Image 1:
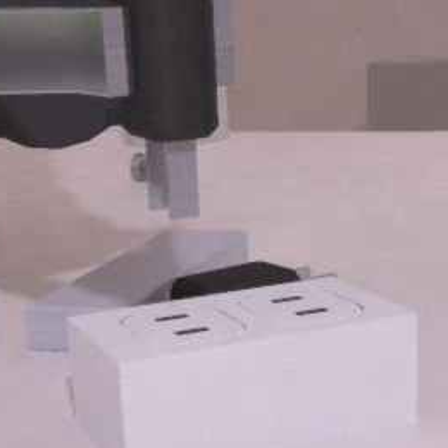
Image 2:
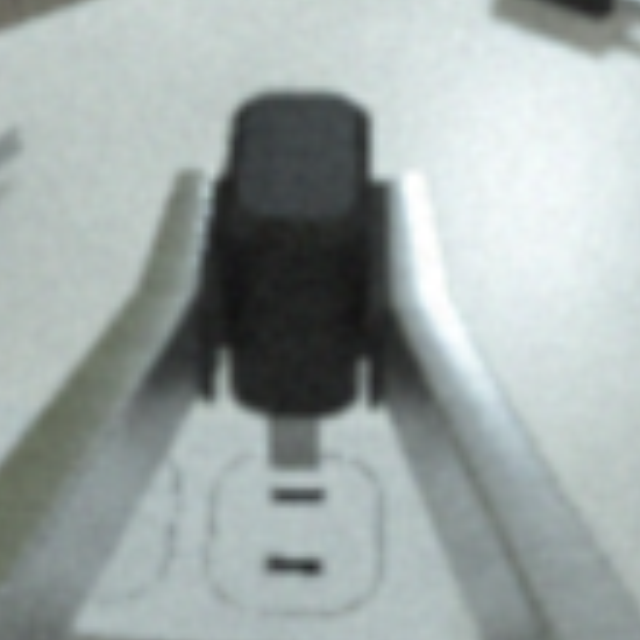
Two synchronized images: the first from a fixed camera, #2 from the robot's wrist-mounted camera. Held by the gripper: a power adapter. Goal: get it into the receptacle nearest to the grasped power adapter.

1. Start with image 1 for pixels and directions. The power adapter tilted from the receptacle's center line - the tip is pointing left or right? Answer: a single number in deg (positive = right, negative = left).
-0.1

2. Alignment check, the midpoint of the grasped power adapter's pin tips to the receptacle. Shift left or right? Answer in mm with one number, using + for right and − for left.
0
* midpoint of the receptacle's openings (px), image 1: [181, 324]
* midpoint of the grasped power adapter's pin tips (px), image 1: [174, 213]
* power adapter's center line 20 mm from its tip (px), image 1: [168, 118]
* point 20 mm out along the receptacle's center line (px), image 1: [175, 234]
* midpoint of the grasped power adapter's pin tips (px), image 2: [296, 430]
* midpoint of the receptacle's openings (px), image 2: [295, 530]
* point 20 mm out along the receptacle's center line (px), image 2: [296, 450]
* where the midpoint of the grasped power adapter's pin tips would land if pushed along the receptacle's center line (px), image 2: [296, 530]
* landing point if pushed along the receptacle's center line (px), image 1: [181, 324]
